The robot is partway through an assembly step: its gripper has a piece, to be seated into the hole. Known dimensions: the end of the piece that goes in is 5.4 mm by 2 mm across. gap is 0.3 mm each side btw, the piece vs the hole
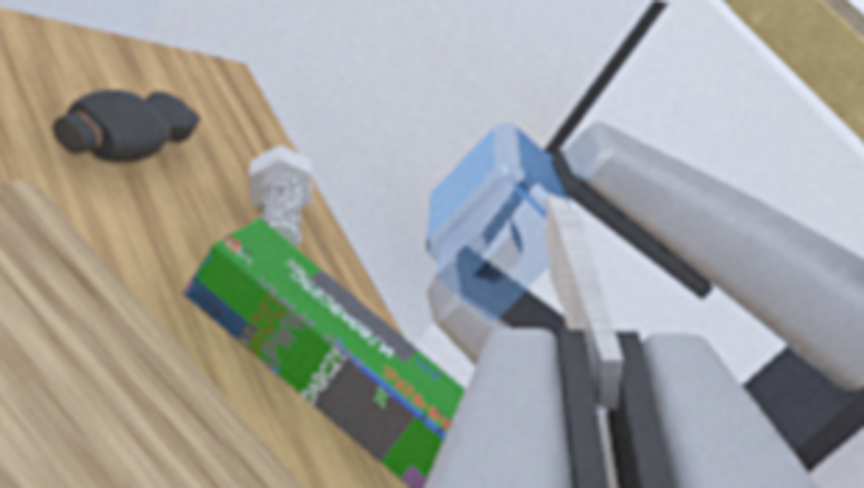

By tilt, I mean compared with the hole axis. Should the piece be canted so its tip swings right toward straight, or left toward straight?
Right
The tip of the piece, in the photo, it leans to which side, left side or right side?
left
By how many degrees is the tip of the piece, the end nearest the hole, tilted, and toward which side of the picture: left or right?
4° to the left
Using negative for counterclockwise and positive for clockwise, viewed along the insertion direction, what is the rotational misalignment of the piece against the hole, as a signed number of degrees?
-41°
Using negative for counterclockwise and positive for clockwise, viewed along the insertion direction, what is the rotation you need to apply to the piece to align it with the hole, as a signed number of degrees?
+41°
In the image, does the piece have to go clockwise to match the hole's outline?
Yes.
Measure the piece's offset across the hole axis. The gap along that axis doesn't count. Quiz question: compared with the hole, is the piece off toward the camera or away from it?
Toward it
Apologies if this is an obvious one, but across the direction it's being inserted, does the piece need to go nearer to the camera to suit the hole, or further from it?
further
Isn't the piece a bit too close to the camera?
Yes
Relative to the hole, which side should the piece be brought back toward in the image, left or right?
Left
